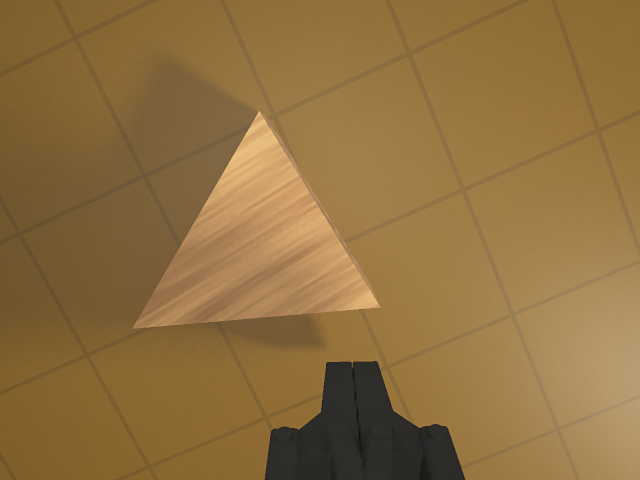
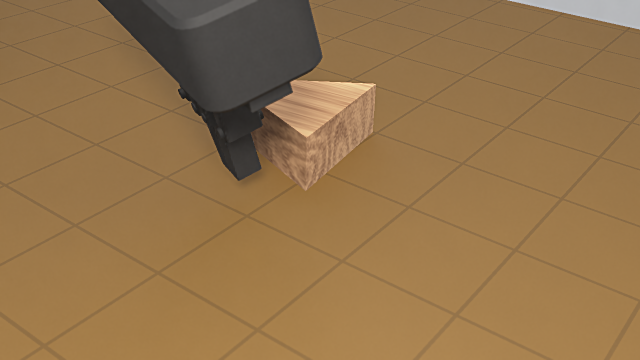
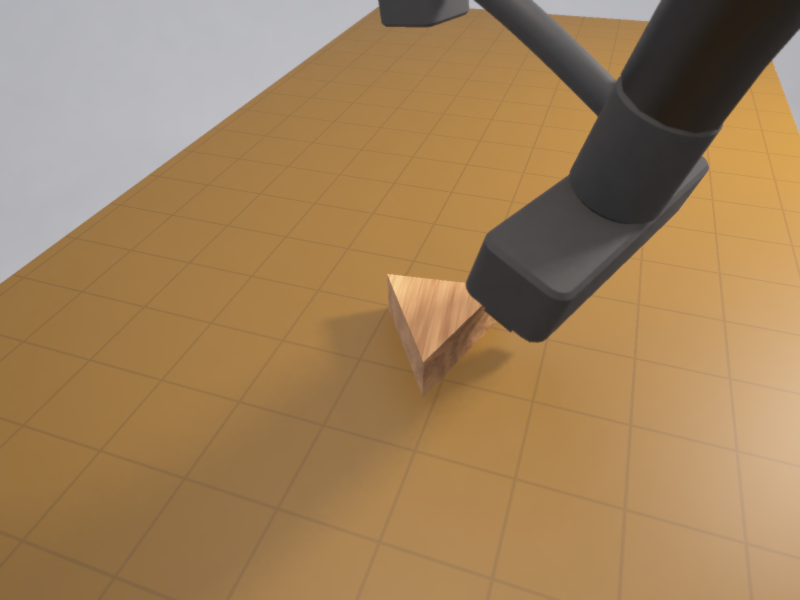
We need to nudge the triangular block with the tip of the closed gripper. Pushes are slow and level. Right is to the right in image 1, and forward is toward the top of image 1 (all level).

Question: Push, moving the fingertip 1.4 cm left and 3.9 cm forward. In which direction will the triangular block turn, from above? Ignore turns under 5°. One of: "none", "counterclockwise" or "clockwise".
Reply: counterclockwise

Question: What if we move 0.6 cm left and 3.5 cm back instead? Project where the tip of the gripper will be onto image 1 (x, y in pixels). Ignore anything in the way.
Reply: (333, 470)
